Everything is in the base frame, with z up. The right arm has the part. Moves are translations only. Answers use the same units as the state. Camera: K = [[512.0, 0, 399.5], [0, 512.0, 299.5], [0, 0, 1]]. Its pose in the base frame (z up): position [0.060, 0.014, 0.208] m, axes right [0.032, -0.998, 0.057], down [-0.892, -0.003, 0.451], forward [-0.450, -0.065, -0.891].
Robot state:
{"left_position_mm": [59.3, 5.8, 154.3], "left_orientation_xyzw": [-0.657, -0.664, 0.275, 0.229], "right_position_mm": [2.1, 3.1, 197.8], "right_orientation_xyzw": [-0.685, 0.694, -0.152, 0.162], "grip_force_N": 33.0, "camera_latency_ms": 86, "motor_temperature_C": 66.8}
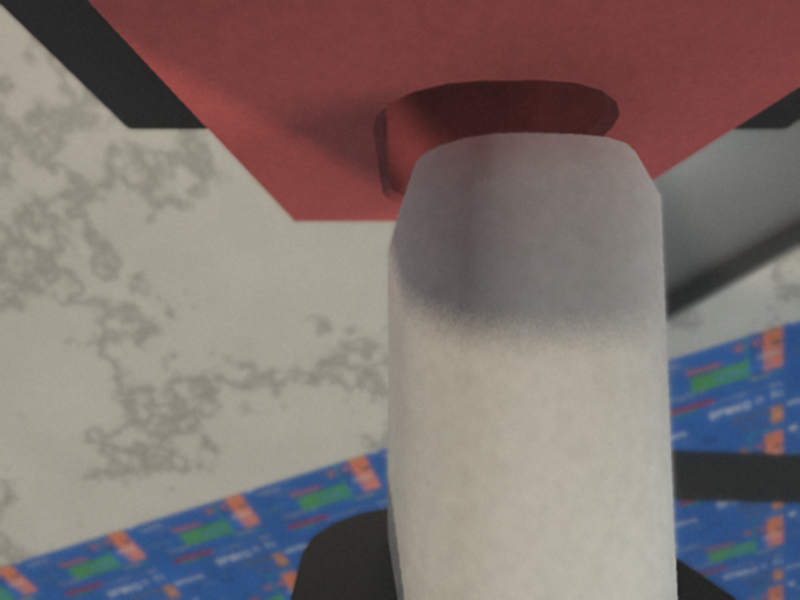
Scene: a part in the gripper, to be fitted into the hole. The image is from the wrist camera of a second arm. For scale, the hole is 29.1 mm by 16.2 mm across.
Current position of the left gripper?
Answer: [59.3, 5.8, 154.3]

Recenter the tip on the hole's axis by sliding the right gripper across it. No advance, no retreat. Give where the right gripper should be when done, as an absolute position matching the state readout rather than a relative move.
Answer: [-0.4, 3.3, 193.7]
